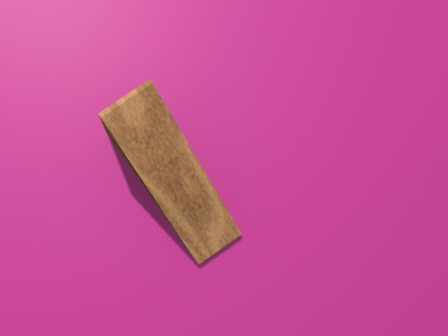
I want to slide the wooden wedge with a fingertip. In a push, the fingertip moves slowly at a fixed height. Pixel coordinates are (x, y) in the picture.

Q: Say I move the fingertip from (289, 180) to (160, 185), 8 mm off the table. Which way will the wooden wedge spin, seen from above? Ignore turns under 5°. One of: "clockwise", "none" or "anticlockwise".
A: clockwise
